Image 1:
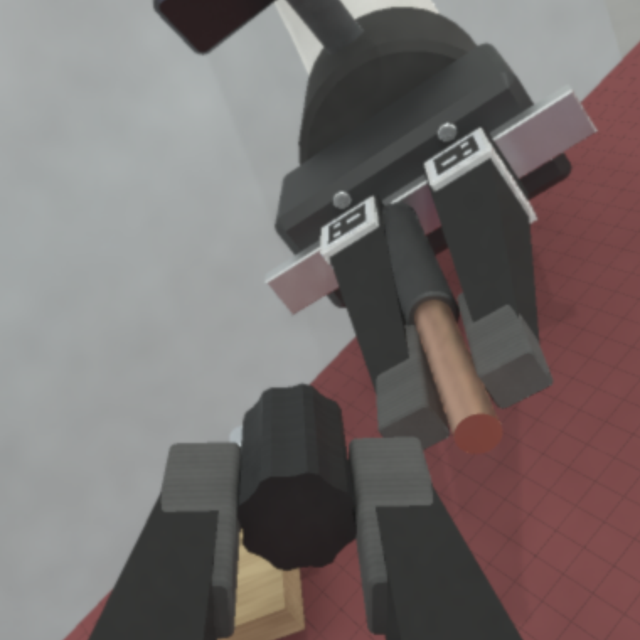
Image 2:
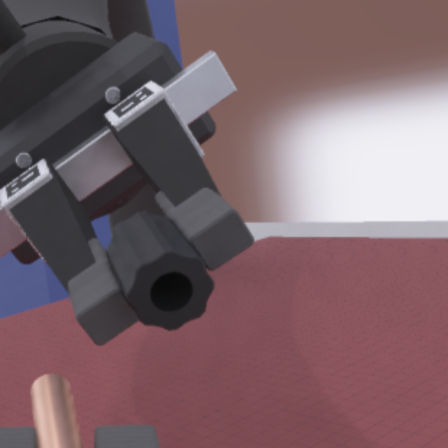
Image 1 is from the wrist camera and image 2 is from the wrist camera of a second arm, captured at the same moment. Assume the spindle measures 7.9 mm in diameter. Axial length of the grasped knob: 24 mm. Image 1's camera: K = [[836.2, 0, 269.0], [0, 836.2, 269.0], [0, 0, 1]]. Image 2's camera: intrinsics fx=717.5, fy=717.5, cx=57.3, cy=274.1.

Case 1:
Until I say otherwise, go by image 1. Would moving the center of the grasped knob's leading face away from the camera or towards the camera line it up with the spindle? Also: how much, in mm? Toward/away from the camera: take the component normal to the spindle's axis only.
away, 9 mm
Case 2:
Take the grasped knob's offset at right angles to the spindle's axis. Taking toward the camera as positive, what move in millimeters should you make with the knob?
-9 mm
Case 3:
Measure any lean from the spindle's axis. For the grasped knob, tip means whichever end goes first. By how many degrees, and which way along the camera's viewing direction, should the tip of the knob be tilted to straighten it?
2° toward the camera
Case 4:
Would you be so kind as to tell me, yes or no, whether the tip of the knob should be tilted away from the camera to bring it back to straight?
No
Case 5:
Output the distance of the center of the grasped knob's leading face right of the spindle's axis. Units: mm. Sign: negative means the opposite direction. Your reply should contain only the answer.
-29
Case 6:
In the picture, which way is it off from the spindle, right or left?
left
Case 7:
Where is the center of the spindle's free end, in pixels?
(478,434)
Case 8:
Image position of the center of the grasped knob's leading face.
(293,427)
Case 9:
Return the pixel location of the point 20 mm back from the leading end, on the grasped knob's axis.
(296,506)
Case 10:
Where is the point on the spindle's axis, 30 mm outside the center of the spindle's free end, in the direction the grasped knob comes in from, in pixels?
(530,569)
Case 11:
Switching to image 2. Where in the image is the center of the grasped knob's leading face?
(171,292)
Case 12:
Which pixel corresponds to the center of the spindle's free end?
(50,391)
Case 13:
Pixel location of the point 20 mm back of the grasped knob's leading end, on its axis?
(147,253)
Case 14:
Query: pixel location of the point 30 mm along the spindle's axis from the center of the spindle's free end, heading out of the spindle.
(40,324)
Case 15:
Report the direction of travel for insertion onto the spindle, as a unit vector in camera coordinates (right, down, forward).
[0.09, 0.36, -0.93]
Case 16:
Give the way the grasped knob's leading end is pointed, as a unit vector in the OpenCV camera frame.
[0.11, 0.39, -0.92]
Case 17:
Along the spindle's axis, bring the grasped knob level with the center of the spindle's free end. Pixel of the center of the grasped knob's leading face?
(172,293)
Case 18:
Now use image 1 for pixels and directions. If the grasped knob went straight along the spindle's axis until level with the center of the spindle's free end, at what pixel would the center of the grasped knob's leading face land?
(293,424)
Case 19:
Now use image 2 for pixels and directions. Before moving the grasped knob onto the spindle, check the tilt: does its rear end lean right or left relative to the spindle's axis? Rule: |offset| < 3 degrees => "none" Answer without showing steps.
none
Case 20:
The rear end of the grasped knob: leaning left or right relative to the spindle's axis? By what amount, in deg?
0 degrees
